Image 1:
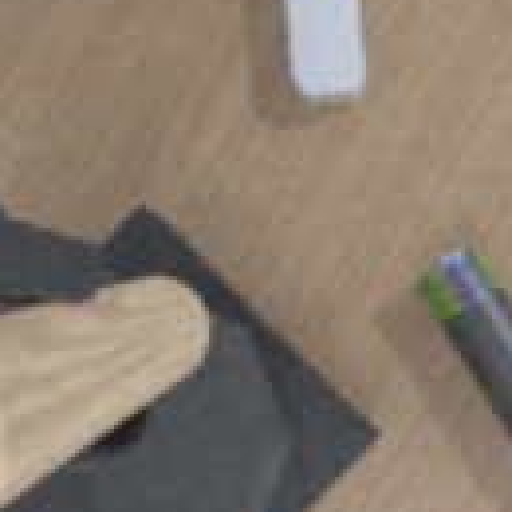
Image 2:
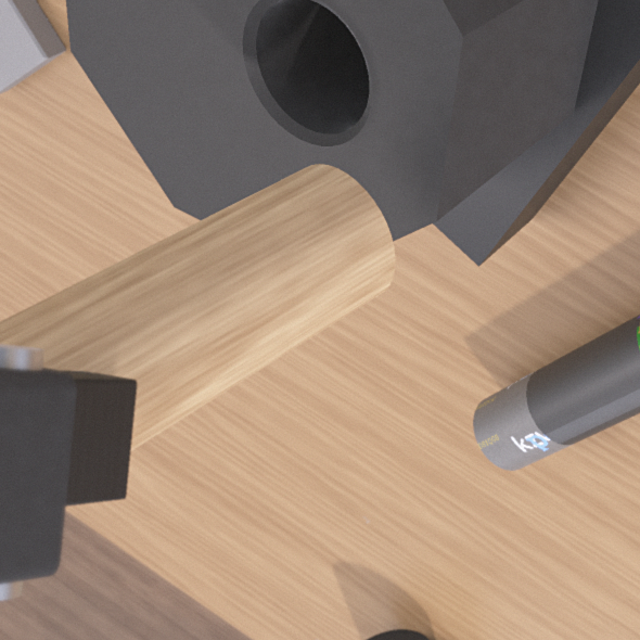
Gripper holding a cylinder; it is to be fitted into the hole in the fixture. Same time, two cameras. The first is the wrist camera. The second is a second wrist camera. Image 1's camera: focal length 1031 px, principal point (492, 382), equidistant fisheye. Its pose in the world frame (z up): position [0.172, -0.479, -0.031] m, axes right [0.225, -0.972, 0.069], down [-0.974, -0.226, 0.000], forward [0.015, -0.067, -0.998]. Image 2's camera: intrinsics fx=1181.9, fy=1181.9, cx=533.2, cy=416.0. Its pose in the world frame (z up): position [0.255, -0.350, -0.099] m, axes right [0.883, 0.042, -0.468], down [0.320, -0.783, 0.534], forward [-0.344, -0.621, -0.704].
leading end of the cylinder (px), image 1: (157, 330)
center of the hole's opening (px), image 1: (98, 404)
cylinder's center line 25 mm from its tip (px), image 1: (116, 349)
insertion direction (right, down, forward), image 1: [-0.07, 0.00, 1.00]
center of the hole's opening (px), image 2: (306, 71)
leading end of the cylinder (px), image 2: (342, 232)
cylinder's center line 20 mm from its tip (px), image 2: (228, 297)
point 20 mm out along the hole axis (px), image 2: (213, 121)
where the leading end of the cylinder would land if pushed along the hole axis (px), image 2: (409, 183)
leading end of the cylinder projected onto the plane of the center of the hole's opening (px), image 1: (178, 334)
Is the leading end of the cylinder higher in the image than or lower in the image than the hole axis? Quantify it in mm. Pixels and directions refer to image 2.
lower, 21 mm
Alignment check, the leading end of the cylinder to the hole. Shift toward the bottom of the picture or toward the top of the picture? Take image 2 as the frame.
up
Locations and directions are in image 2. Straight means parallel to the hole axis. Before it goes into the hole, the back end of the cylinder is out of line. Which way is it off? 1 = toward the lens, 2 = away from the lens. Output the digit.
2
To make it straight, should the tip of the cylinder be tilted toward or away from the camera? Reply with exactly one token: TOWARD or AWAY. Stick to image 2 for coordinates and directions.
AWAY
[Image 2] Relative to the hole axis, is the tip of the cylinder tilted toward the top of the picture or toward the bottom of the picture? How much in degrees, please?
down, 4.5°
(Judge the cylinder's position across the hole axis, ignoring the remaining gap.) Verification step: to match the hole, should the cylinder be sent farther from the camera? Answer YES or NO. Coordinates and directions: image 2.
YES
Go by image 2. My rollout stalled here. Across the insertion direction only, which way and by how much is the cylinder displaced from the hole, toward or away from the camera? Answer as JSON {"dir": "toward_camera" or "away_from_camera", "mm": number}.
{"dir": "toward_camera", "mm": 5}
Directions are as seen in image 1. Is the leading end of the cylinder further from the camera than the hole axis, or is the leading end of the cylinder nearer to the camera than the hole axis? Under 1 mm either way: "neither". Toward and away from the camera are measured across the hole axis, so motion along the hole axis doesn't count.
nearer
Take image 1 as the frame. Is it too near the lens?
Yes
